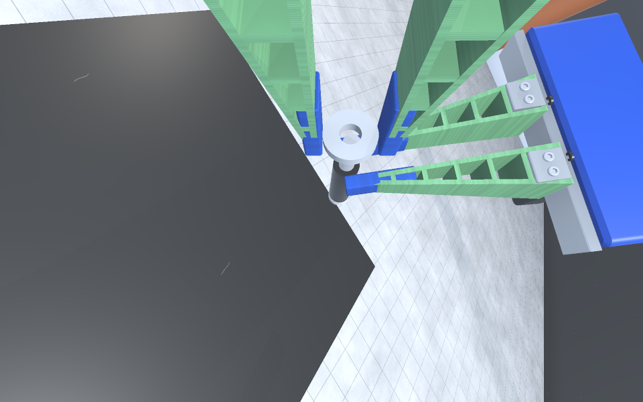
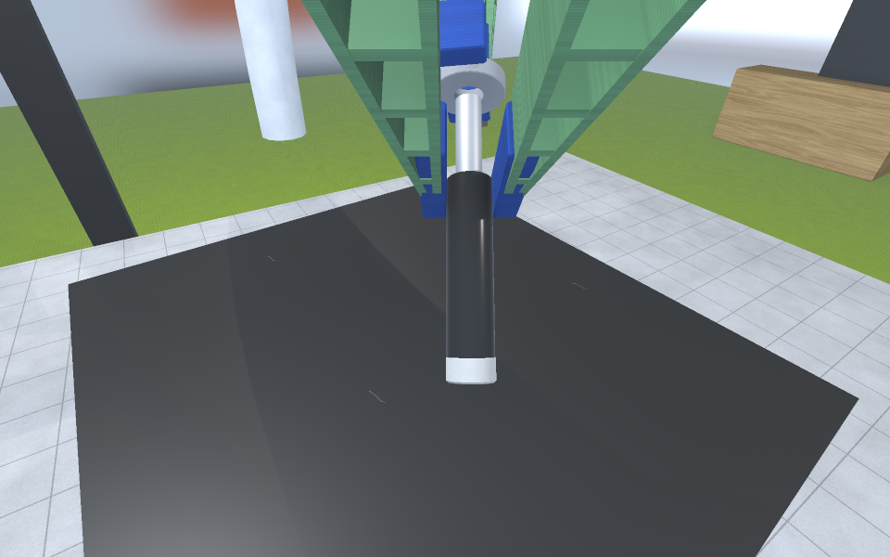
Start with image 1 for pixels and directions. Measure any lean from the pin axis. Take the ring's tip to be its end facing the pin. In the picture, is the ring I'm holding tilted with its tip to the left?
No
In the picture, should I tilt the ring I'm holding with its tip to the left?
Yes
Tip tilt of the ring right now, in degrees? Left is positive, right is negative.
-3°
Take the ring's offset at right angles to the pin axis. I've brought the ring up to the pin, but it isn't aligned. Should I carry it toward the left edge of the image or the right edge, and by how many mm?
The right edge, 1.4 mm
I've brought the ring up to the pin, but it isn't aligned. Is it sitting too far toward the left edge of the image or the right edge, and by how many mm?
The left edge, 1.4 mm
